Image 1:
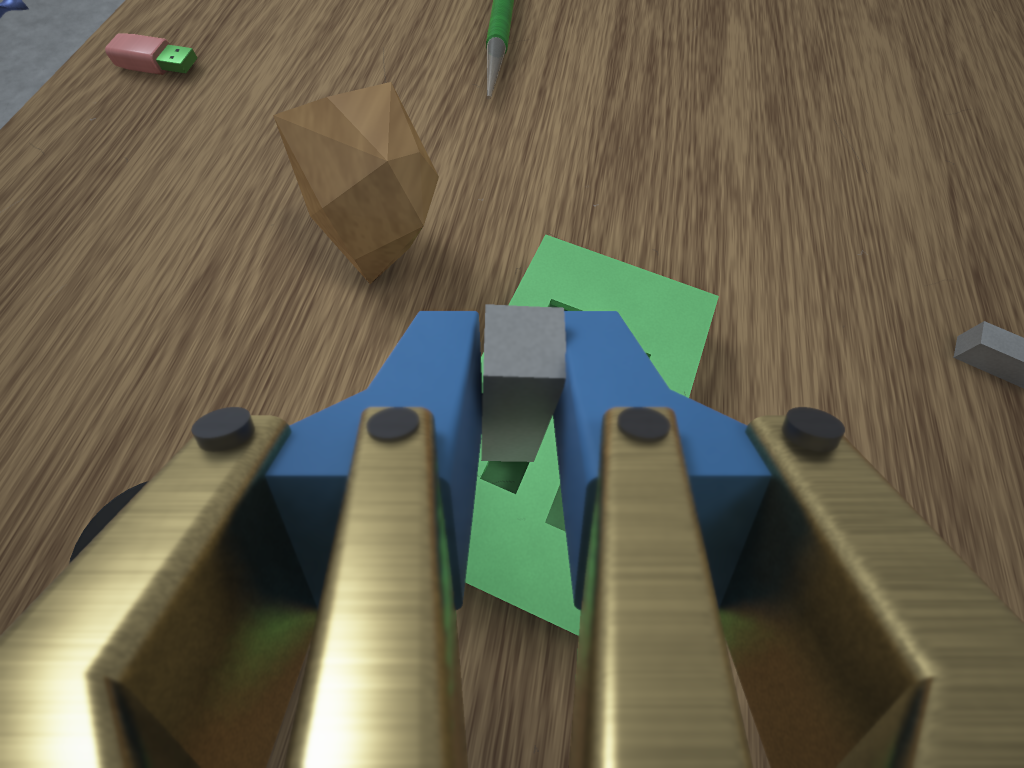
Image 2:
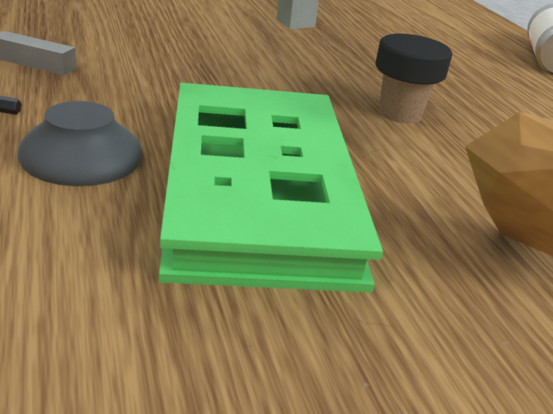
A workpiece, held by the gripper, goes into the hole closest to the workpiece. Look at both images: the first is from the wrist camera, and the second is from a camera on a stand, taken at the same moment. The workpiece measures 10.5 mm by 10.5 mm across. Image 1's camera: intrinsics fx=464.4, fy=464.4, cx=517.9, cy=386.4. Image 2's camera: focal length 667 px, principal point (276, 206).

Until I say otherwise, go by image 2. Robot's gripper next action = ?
Roll the workpiece 23° clockwise, as seen from its tail end. Move the workpiece 1.5 mm right and 2.6 mm closer to the camera. Then guide it straight in.
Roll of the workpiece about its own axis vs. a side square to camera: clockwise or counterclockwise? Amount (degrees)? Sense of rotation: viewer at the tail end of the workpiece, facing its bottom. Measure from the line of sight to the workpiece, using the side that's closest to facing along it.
31° counterclockwise
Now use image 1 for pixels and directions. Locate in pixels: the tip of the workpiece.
(507, 436)
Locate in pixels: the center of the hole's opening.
(505, 468)
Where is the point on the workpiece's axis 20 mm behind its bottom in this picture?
(514, 397)
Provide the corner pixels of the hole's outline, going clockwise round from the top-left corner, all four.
(496, 444), (530, 459), (515, 494), (480, 478)
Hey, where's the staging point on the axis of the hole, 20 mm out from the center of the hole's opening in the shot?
(506, 448)
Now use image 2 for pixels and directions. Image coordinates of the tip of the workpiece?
(295, 23)
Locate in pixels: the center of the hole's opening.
(285, 121)
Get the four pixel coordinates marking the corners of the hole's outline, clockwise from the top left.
(271, 114), (298, 117), (301, 129), (273, 126)
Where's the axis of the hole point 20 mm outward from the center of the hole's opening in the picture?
(292, 73)
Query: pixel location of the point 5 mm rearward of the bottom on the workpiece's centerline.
(297, 9)
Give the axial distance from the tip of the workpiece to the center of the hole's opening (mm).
38.3
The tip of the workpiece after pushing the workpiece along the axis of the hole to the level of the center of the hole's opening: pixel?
(282, 118)
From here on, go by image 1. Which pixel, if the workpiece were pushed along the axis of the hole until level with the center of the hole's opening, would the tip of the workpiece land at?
(505, 479)
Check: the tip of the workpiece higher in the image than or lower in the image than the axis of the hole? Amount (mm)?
3.0 mm lower
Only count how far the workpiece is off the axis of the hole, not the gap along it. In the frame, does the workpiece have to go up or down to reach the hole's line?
It has to go up in the frame.
